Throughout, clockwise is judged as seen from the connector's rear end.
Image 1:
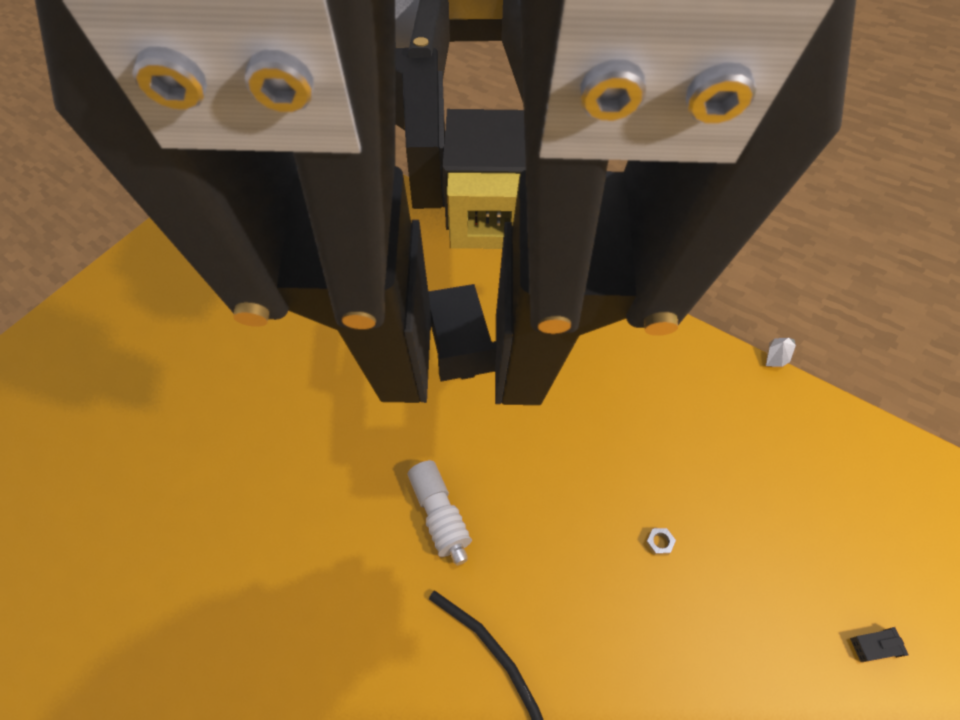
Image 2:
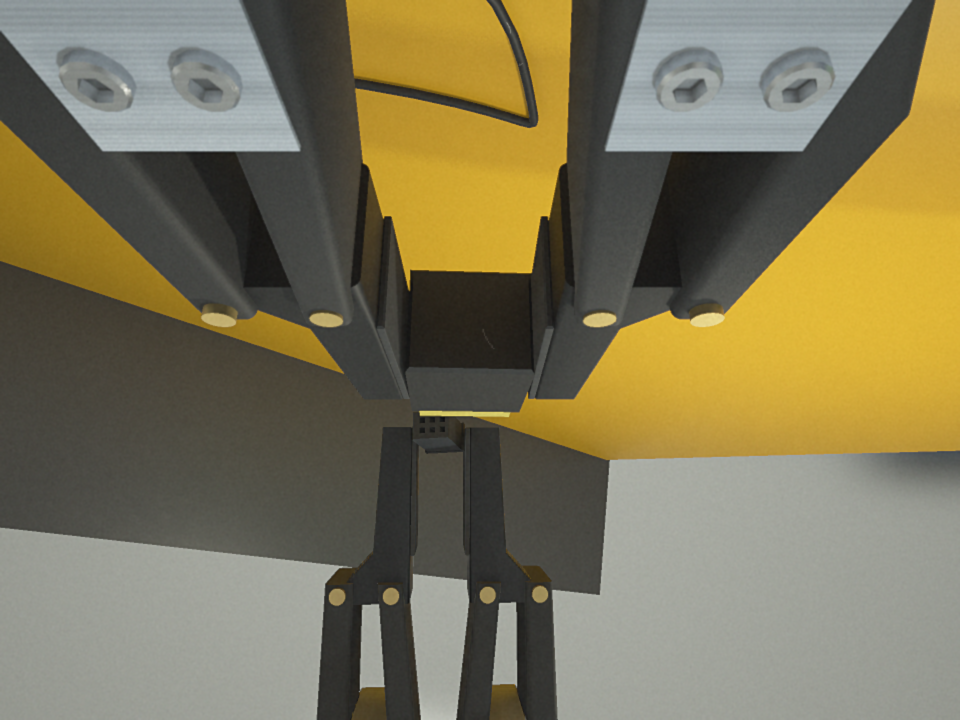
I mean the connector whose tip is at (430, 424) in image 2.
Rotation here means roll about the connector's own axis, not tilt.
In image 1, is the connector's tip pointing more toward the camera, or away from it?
away

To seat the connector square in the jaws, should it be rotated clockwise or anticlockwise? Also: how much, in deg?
0°
